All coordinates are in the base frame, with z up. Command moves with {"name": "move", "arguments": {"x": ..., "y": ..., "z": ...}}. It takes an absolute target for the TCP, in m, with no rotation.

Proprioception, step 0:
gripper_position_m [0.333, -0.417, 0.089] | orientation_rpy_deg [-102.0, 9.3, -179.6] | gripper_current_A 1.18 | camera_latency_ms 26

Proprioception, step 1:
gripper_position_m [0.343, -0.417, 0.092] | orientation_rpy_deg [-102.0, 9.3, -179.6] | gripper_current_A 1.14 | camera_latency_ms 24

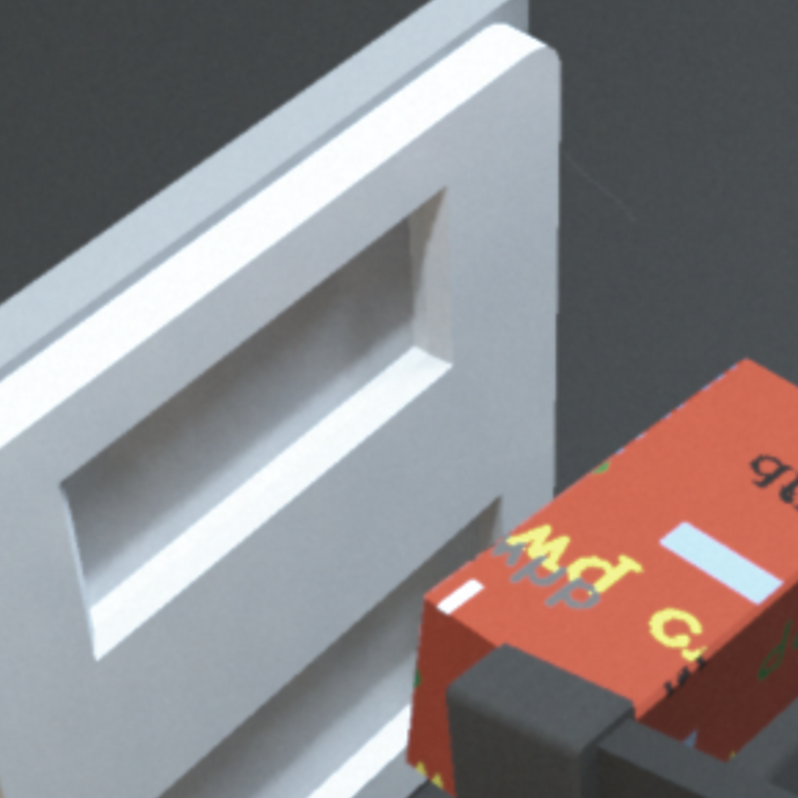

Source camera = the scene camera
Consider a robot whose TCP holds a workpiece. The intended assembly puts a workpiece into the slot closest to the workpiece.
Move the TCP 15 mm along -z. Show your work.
Now at [0.343, -0.417, 0.092]
Move by [0.000, 0.000, -0.015]
x: 0.343 + 0.000 = 0.343
y: -0.417 + 0.000 = -0.417
z: 0.092 - 0.015 = 0.077
=> {"name": "move", "arguments": {"x": 0.343, "y": -0.417, "z": 0.077}}

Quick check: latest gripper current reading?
1.14 A
